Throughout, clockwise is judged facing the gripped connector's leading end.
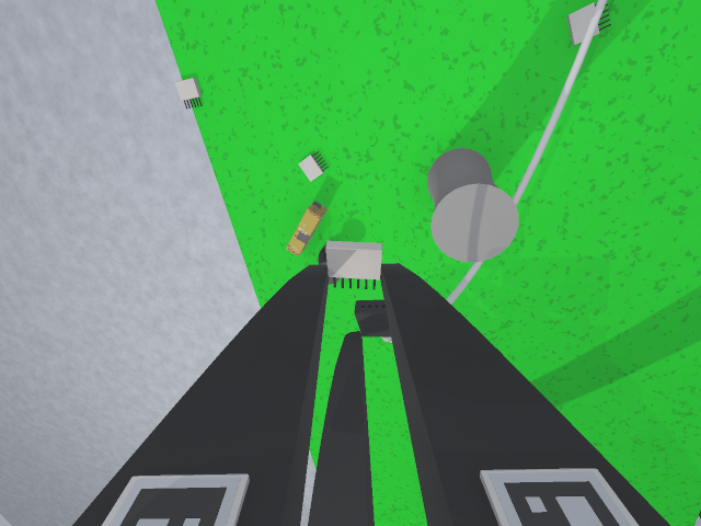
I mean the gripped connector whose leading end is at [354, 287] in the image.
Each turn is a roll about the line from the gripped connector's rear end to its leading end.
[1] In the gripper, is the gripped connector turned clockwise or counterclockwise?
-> counterclockwise
